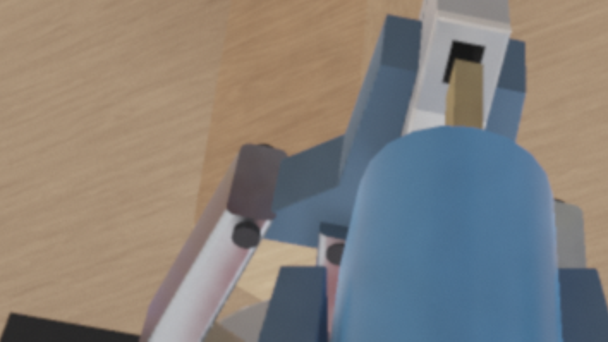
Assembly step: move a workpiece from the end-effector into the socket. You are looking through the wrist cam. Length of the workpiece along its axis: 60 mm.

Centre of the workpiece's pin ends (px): (448, 140)
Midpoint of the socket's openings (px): (446, 130)
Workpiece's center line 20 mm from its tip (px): (444, 235)
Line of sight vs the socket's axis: 32°
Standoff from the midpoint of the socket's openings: 2.8 mm
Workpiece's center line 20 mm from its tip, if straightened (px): (448, 224)
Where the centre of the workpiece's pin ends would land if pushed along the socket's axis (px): (448, 130)

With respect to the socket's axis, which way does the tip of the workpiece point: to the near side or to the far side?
Near side

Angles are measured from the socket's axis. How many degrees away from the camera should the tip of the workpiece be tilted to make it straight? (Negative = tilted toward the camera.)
5°

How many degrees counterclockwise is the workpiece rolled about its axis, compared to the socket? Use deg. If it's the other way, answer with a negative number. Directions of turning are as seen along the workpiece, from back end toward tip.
0

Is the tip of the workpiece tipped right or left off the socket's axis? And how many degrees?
1° right

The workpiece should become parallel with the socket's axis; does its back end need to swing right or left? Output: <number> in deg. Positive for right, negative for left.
+1

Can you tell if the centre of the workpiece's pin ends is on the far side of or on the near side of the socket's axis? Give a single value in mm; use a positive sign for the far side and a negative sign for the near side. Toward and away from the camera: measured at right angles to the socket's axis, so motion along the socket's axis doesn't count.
0.0

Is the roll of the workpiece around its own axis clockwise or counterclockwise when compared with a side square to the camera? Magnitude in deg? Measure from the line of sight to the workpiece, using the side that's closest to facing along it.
10° clockwise
